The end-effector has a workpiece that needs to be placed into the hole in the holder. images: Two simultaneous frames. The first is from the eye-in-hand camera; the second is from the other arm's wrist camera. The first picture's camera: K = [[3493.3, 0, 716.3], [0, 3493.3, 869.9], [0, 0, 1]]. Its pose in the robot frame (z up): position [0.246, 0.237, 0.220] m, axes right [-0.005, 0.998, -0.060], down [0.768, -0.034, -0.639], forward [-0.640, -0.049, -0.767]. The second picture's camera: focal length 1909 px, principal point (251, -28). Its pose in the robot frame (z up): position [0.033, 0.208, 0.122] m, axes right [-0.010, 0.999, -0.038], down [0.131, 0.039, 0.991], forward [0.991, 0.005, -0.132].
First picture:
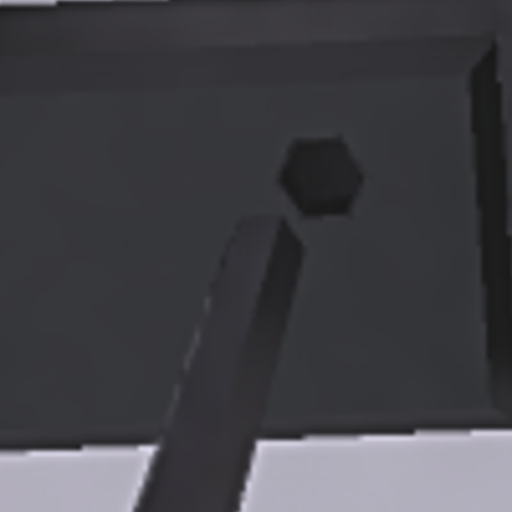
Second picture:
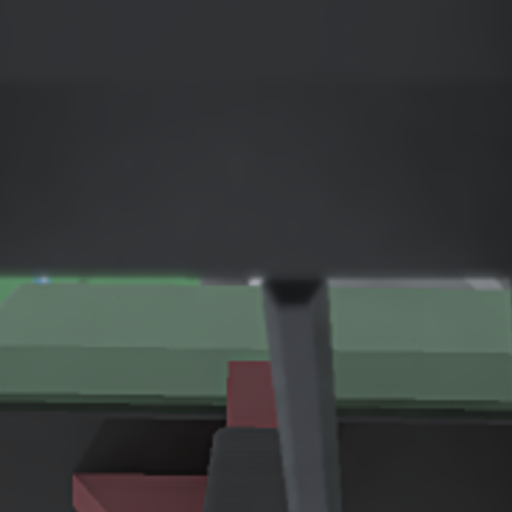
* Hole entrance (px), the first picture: (321, 180)
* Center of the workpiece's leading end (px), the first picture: (265, 250)
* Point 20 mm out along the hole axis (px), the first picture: (280, 281)
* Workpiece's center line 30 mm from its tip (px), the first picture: (207, 442)
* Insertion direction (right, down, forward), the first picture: [-0.02, -0.38, 0.92]
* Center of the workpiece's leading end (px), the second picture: (294, 281)
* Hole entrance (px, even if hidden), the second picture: (322, 174)
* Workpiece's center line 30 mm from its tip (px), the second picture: (313, 489)
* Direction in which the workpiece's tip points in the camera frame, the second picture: [-0.06, -0.57, -0.82]
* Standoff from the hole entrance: 12.0 mm
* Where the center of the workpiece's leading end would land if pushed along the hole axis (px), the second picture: (291, 165)
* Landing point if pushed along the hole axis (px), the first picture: (290, 192)
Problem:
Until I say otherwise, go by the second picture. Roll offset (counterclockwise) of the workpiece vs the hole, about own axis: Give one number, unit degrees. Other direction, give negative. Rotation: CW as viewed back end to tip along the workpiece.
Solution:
0
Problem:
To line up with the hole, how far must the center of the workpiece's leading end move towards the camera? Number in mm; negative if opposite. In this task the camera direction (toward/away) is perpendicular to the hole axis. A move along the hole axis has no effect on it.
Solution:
0.5
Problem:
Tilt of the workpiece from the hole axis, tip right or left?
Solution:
Left
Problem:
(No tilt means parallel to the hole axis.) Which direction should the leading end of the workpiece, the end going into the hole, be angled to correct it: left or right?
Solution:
right
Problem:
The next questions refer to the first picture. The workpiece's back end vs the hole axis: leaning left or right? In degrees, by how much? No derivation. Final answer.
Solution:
Right, 2°
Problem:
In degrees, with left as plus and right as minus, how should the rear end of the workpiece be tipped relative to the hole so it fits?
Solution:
+2°
